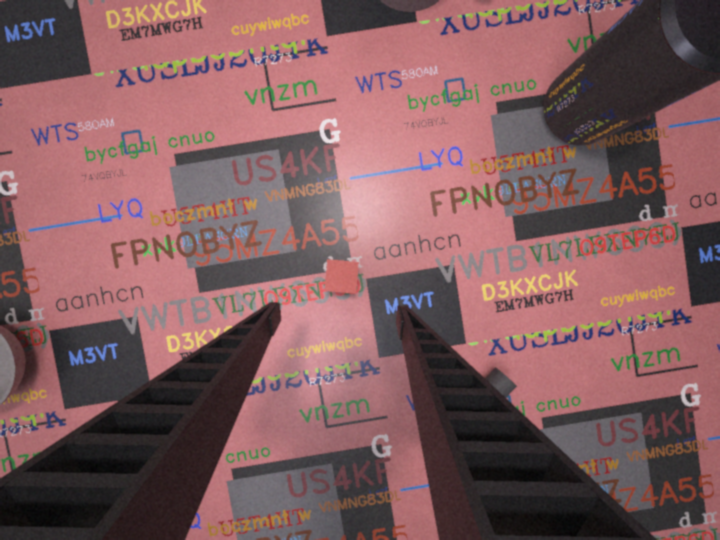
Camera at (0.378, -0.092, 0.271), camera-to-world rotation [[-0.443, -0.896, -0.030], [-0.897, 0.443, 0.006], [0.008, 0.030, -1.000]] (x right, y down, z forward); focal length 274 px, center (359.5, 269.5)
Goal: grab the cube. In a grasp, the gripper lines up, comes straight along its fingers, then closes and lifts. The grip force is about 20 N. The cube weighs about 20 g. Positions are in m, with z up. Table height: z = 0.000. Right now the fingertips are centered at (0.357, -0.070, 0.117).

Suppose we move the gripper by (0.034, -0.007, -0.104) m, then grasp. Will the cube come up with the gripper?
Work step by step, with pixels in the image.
Open fingertips: (302, 255) and (371, 257)
Their height above the table: 0.013 m
Way in: clear.
The fingers overlap it by 0.018 m from their tips.
Width at the pads: 0.027 m
Once gripped, the pads press on it head-on.
Weight: about 20 g
Center of mass: (342, 275)
The pads can hold that.
Answer: Yes.

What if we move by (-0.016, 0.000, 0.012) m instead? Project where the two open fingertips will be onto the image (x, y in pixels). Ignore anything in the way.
(288, 342) and (413, 345)

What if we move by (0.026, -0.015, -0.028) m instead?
(294, 258) and (392, 261)
